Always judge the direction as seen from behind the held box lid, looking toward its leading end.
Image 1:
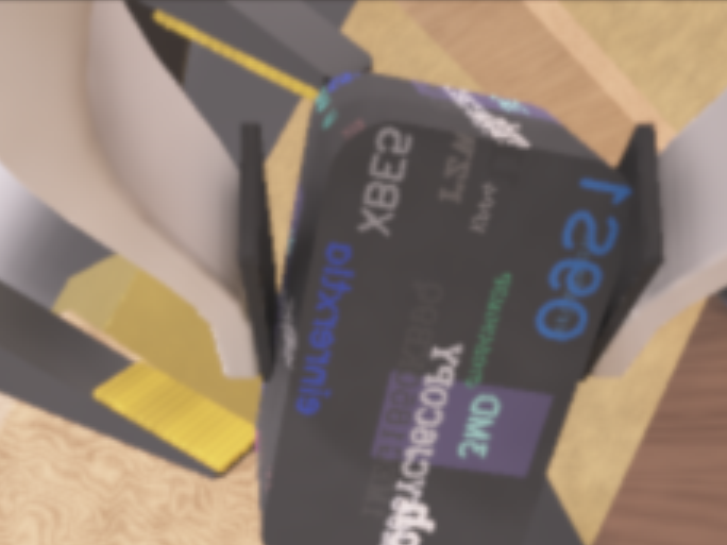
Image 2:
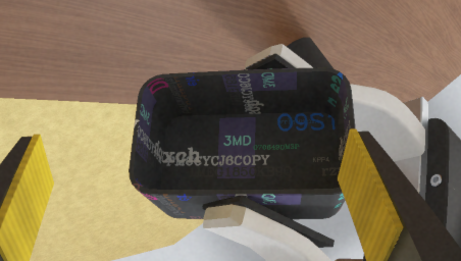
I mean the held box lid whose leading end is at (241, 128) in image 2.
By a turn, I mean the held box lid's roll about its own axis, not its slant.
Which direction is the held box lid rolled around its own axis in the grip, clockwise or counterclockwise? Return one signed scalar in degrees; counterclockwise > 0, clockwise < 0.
-11

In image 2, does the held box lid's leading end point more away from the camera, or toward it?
toward

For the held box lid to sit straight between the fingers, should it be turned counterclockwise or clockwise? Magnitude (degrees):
counterclockwise, 11°

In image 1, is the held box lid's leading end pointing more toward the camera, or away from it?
away
